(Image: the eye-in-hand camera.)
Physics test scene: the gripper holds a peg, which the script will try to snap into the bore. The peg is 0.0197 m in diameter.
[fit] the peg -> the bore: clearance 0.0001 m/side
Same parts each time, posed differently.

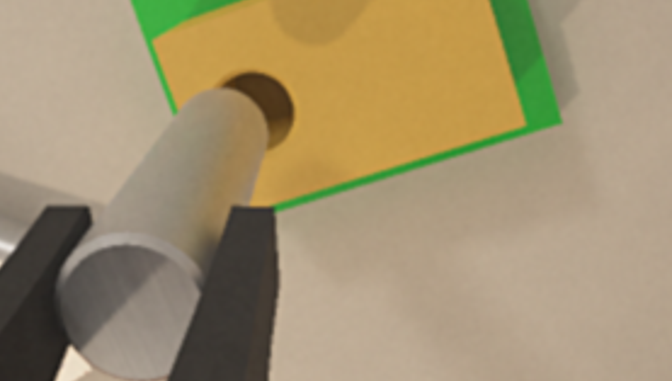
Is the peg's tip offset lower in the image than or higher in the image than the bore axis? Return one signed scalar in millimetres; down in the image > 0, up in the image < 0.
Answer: -2.3
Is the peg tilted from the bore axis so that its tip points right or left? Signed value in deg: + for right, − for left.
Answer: -3
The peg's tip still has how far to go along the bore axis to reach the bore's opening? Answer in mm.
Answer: 28.2 mm

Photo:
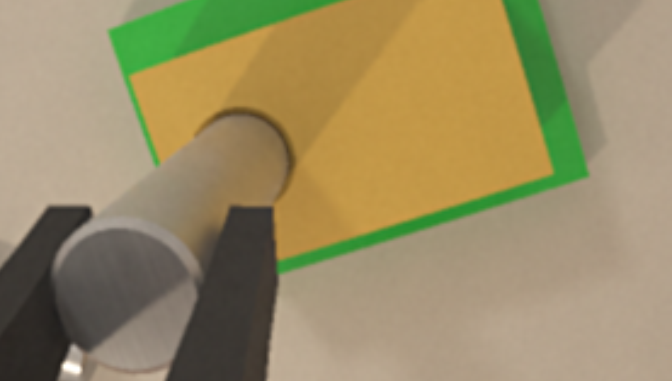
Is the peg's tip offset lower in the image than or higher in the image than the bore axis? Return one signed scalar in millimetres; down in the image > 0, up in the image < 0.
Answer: +0.1
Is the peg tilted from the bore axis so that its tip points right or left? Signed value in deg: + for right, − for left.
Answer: 0
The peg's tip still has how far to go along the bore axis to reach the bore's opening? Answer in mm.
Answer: Can't tell exactly when looking along the axis: about 0 to 9 mm. A side view would help.
